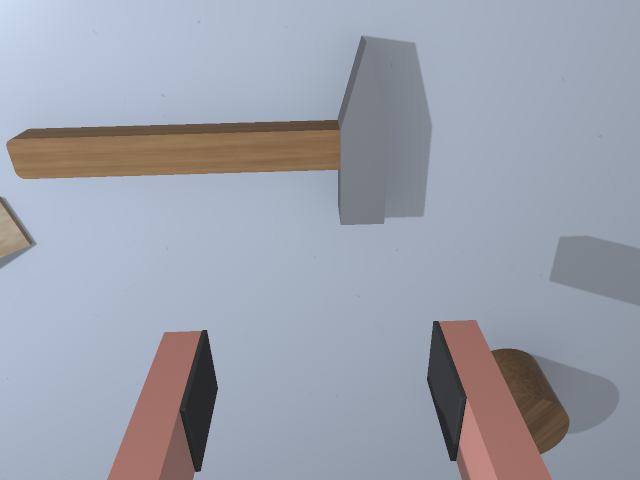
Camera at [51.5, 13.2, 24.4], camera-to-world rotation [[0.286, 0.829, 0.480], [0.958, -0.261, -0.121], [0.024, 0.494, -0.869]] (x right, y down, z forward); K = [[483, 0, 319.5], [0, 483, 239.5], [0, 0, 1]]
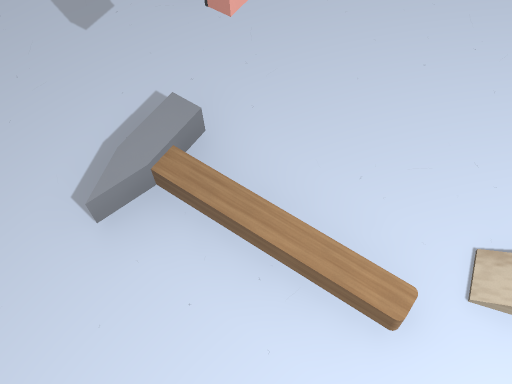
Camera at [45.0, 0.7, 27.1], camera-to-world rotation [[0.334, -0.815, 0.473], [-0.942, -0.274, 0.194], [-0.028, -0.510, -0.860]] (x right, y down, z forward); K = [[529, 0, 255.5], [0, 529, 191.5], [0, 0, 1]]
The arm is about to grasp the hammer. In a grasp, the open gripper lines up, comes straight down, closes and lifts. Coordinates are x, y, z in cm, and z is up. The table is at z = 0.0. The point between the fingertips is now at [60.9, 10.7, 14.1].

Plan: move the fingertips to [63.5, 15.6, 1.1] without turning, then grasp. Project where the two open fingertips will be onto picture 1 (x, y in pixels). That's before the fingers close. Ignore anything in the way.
[357, 200] and [473, 196]

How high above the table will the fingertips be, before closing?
1.1 cm

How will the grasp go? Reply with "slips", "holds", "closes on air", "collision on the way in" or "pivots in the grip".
collision on the way in
